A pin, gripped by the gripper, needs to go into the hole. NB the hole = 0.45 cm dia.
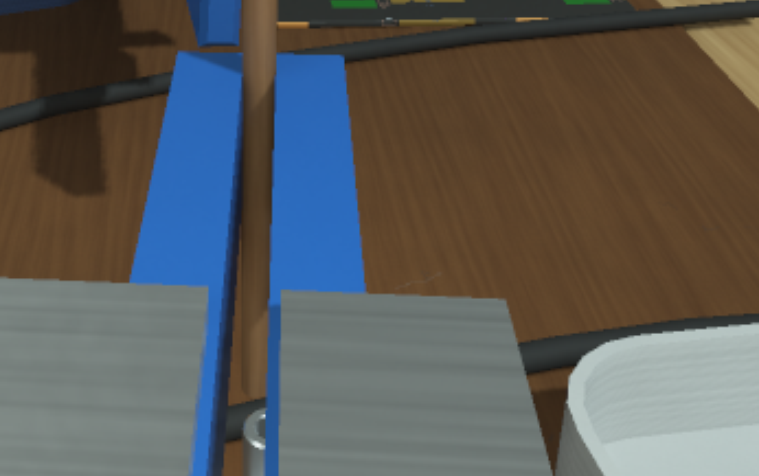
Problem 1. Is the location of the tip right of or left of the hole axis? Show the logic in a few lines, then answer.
Tip at [256, 390], hole at [271, 426]
Gap along the axis ≈ 6.5 mm
Pushed straight in, it lands at [255, 426]
Its miss has a component of 15.8 px left
Scale that way ≈ 7.09 px/mm
Offset = 15.8 / 7.09 = 2.2 mm
Answer: left
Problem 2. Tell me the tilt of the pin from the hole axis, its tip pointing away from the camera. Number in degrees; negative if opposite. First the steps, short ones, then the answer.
If it were straight, the pin would be seen about 47° from end-on
It's seen about 47° from end-on
Its back end leans 47 - 47 = 0°
Answer: 0
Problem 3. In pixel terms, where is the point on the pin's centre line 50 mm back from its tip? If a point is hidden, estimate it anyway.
[259, 70]
